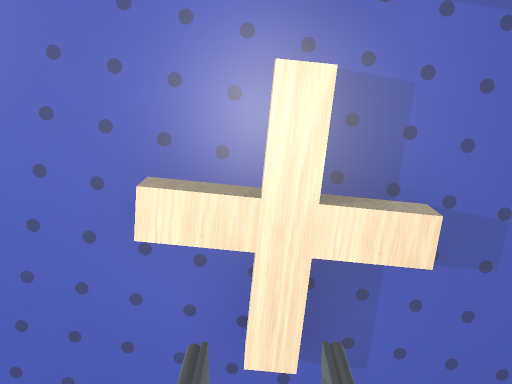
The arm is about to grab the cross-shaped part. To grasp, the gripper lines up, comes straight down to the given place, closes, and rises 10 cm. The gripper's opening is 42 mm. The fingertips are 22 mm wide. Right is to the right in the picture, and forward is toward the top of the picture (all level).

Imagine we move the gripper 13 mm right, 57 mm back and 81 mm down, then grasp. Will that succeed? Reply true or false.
false
